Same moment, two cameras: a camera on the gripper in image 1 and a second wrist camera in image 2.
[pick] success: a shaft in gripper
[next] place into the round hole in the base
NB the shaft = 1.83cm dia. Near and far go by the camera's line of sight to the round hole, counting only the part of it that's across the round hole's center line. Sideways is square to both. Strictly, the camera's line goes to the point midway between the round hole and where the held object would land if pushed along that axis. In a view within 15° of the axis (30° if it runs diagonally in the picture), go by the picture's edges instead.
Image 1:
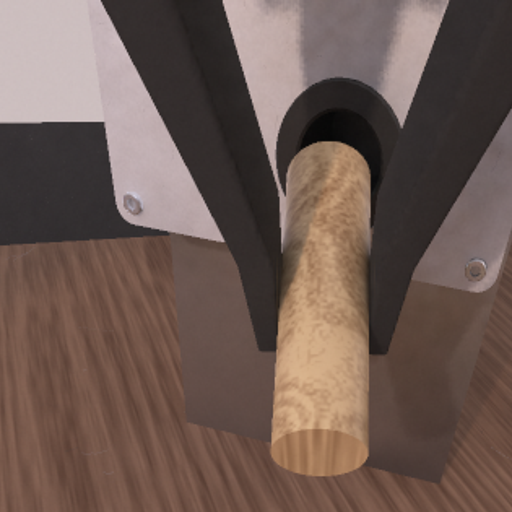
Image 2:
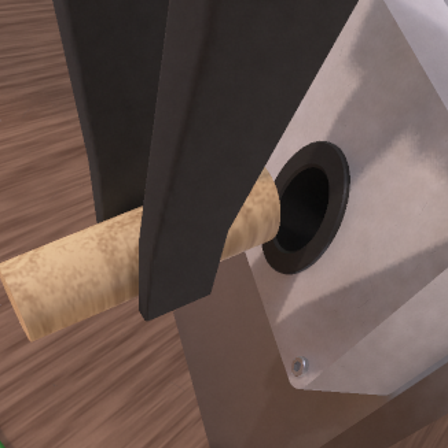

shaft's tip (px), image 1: x=328, y=181
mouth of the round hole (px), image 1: x=338, y=164
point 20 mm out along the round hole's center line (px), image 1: x=313, y=189
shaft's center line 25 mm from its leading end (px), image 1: x=325, y=275
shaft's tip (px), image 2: x=259, y=202
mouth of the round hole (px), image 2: x=298, y=210
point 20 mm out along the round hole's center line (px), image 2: x=236, y=193
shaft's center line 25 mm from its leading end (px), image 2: x=170, y=239
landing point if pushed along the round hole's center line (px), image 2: x=299, y=213
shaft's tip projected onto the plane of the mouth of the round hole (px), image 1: x=343, y=165
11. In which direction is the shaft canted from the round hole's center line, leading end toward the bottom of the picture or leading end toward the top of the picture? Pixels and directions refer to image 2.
up
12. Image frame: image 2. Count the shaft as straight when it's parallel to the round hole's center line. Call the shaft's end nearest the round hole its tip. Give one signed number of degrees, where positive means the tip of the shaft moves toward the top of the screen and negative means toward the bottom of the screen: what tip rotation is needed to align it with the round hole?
-30
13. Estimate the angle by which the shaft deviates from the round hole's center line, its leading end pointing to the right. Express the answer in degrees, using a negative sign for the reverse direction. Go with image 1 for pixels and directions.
-13
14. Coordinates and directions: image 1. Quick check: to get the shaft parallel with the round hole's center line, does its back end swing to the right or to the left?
left
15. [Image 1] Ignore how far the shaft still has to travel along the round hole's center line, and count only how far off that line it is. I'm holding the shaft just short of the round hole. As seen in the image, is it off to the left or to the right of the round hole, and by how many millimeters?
To the right, 1.3 mm
